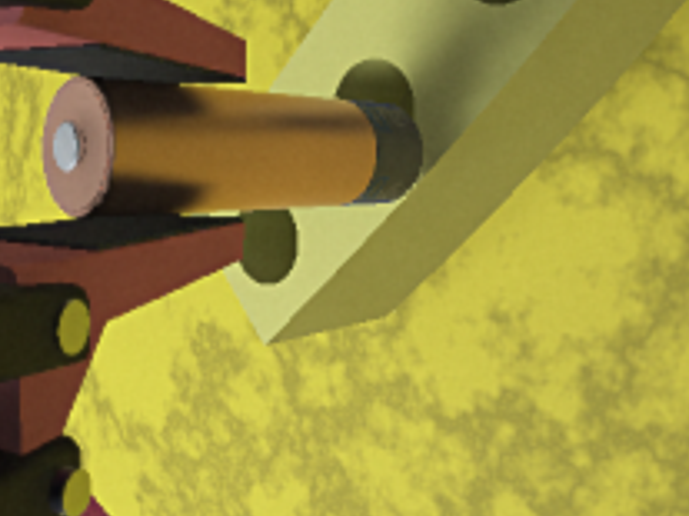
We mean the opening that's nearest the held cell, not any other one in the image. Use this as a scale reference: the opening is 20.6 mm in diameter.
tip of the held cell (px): (383, 153)
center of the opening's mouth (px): (371, 110)
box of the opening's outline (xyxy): [332, 58, 414, 162]
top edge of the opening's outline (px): (373, 58)
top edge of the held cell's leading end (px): (386, 103)
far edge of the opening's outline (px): (332, 109)
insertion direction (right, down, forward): [0.76, 0.03, 0.65]
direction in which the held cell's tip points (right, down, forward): [0.76, 0.03, 0.65]
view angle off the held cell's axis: 37 degrees
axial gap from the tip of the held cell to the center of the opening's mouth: 7.0 mm
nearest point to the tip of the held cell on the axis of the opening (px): (349, 108)
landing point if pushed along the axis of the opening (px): (405, 153)
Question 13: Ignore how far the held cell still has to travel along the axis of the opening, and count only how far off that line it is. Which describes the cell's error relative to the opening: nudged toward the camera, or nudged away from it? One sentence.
It's nudged toward the camera.
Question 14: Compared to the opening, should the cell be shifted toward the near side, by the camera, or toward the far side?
Toward the far side, 8.7 mm.
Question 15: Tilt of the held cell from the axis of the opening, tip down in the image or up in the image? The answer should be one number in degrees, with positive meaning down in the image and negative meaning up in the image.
0
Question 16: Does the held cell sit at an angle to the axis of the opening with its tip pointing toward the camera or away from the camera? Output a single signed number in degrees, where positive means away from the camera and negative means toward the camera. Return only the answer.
0
